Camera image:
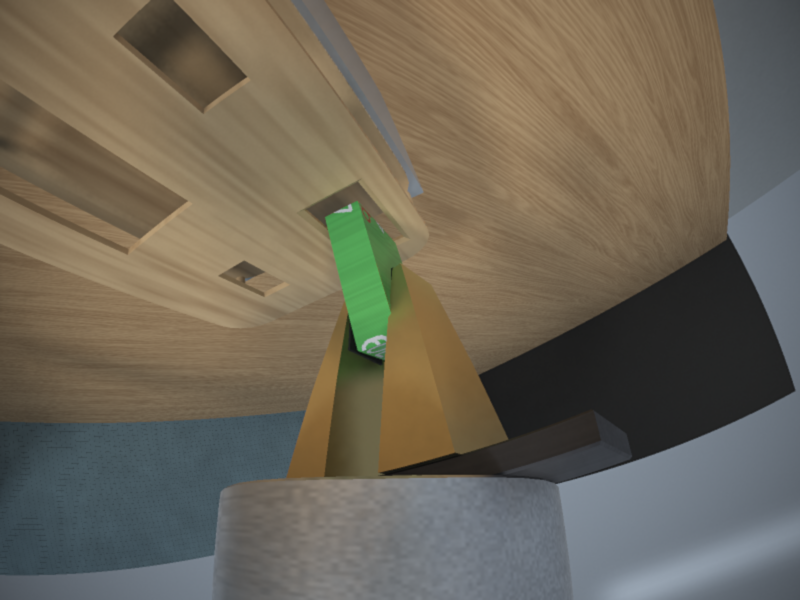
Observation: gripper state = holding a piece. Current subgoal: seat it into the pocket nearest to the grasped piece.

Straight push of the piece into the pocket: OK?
Yes. It's lined up and straight, so guide it straight in.
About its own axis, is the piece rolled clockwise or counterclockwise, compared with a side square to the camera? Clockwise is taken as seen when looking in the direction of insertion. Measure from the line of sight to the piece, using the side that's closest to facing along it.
Counterclockwise
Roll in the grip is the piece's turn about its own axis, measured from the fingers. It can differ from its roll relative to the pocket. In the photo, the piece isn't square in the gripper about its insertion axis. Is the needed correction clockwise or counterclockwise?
Counterclockwise
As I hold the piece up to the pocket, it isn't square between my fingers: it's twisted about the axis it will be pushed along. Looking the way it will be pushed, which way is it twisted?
Clockwise
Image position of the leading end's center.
(363, 229)
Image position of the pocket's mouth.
(359, 227)
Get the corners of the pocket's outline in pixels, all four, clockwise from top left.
(304, 212), (358, 184), (404, 239), (360, 259)
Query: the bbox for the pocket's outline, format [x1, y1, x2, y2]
[304, 184, 404, 259]
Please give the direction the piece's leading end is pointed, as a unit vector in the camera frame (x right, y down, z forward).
[-0.28, -0.89, 0.37]
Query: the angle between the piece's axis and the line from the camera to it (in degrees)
56.7
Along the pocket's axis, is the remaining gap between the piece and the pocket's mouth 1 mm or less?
Yes
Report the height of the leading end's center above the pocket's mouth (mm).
0.1
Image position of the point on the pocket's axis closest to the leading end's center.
(359, 227)
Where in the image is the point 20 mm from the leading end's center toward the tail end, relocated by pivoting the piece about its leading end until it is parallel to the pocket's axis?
(377, 277)
